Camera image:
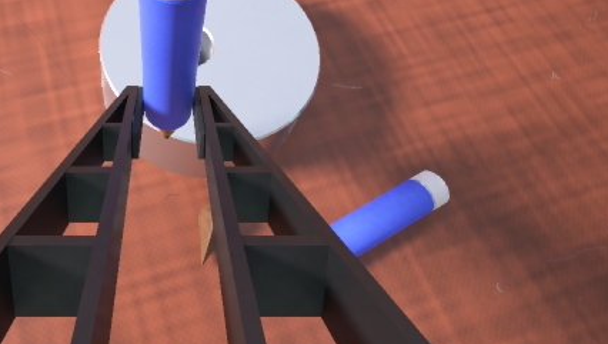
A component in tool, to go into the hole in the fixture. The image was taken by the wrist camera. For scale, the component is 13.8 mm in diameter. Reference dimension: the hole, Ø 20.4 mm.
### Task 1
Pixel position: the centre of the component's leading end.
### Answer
[166, 136]

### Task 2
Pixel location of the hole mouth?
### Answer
[186, 44]

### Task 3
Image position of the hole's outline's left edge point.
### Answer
[160, 40]

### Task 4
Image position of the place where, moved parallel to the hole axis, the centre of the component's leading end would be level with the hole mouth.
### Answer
[165, 147]

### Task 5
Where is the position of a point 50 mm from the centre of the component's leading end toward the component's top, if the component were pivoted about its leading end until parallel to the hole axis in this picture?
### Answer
[180, 52]

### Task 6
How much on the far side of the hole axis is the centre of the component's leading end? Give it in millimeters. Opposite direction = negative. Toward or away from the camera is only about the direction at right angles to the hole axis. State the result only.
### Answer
-43

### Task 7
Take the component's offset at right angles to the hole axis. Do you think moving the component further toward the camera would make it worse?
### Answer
Yes

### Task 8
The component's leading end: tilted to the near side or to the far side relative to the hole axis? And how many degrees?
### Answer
far side, 2.5°

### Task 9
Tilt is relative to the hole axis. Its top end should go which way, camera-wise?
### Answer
Away from the camera.

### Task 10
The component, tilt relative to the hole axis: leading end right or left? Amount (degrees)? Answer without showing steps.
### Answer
right, 2.4°

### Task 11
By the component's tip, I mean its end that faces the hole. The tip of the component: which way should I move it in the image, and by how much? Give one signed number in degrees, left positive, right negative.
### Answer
2.4°
